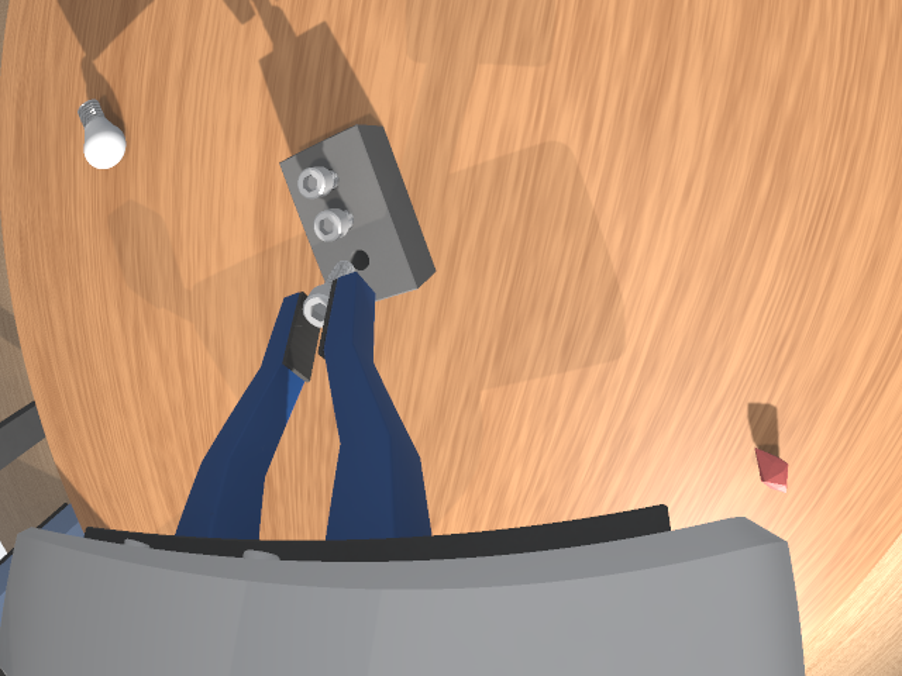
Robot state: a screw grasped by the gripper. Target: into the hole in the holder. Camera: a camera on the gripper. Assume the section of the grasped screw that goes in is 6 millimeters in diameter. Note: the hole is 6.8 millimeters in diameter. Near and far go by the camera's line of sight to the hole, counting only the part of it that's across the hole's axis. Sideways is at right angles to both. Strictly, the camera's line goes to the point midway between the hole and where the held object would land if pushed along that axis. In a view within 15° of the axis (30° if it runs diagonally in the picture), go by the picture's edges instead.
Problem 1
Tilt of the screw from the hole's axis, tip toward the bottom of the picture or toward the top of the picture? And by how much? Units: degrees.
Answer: up, 12.9°
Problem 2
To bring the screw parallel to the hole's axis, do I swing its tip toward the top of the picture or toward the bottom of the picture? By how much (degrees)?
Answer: down, 12.9°
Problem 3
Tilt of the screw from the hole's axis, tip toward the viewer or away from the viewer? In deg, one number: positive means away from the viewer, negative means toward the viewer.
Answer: +6.1
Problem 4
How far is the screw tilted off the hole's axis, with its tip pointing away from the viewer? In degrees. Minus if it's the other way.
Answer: +6.1
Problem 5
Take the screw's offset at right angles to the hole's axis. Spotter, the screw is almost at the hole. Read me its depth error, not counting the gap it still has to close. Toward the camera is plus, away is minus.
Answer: +1.7 mm
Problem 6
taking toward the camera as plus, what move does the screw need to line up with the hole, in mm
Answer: -1.7 mm
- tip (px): (345, 269)
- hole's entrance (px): (359, 260)
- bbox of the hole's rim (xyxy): [350, 249, 369, 270]
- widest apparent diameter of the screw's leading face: 20 px
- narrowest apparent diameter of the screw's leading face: 18 px
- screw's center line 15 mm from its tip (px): (331, 292)
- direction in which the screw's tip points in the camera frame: [0.04, -0.52, 0.86]
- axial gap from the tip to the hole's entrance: 13.8 mm
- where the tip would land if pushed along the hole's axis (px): (364, 258)
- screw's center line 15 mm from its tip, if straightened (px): (320, 284)
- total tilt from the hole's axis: 14.2°
